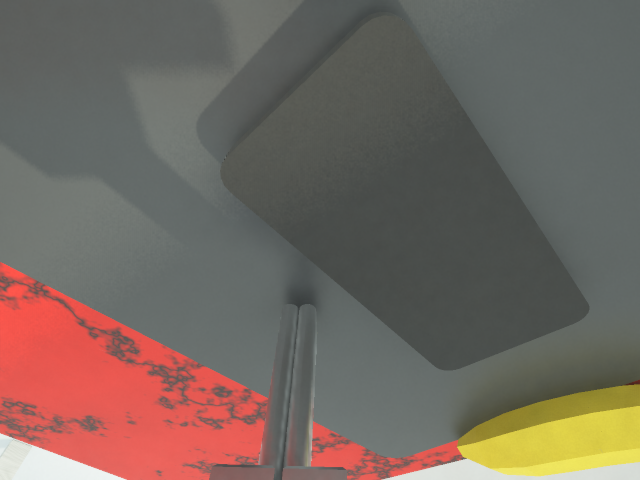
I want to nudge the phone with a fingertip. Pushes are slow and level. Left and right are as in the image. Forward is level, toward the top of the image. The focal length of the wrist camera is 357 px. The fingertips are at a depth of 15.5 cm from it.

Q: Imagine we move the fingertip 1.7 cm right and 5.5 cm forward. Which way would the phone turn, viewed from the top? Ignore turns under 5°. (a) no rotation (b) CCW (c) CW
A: c
